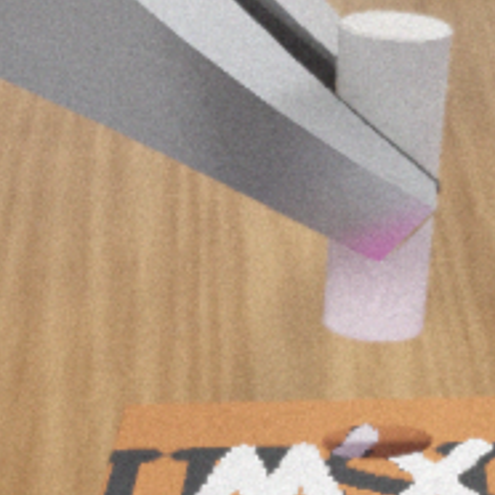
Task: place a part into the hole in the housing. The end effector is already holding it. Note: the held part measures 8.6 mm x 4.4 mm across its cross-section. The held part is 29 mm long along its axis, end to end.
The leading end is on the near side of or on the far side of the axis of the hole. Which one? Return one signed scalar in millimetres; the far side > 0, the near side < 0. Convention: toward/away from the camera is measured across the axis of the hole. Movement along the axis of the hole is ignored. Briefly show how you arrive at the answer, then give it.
Leading end at (372, 326), hole at (377, 441)
Gap along the axis ≈ 4.9 mm
Pushed straight in, it lands at (374, 375)
Its miss has a component of 65.9 px to the far side
Scale that way ≈ 6.64 px/mm
Offset = 65.9 / 6.64 = 9.9 mm
Answer: 9.9

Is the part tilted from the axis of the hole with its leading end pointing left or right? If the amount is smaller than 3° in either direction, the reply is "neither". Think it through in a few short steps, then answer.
Leading end at (372, 326)
20 mm back along its center line: (387, 129)
If it were straight, that would be at (366, 111)
The difference has a component of 20.5 px right
At about 12.5 px/mm, that's 20.5 / 12.5 = 1.6 mm
Its back end leans asin(1.6 / 20) = 5° that way, so its leading end points left
Answer: Left

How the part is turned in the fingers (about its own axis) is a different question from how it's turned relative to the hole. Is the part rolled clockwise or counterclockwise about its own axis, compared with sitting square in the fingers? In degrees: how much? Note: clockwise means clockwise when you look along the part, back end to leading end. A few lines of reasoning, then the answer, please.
Across its leading end, its midline runs from (324, 322) to (421, 330)
Square in the fingers, that would run from (324, 322) to (421, 330)
So it's rolled about 0°
Answer: 0°

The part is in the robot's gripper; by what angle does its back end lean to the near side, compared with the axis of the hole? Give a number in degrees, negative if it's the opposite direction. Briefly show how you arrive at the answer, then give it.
If it were straight, the part would be seen about 60° from end-on
It's seen about 51° from end-on
Its back end leans 60 - 51 = 9° to the near side, so its leading end points to the far side
Answer: 9
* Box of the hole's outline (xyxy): [322, 424, 432, 459]
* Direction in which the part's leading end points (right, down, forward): [-0.05, 0.85, 0.53]
